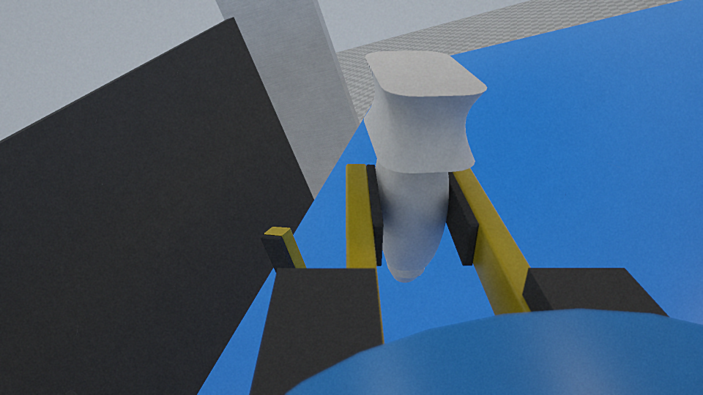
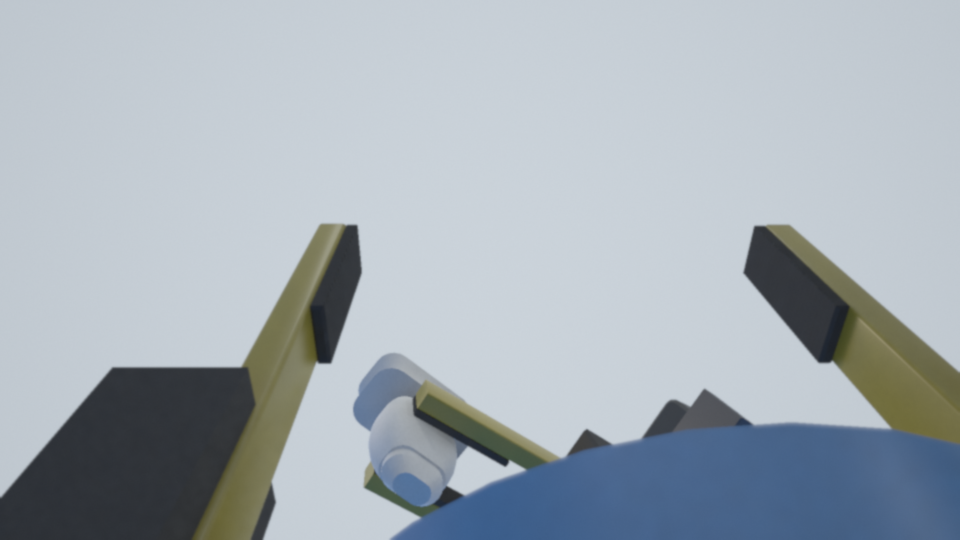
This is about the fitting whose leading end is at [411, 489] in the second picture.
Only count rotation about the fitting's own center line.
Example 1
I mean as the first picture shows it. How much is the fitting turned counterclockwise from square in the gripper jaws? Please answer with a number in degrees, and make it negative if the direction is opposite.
5
